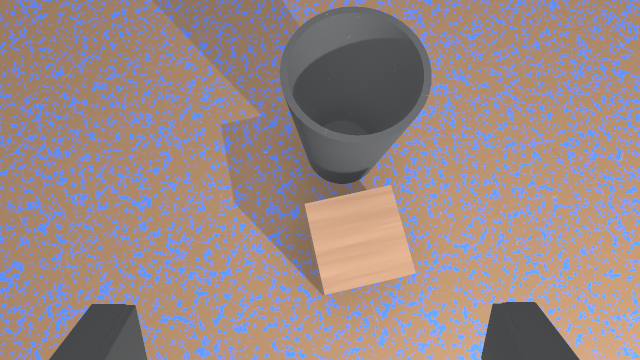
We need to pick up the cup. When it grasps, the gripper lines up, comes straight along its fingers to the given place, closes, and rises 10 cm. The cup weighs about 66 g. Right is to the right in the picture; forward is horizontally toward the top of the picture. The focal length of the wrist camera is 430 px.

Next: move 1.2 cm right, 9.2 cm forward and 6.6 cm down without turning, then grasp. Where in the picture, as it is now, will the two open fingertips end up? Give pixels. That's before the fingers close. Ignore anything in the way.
(242, 119) and (438, 119)

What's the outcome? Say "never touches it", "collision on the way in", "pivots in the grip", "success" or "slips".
success
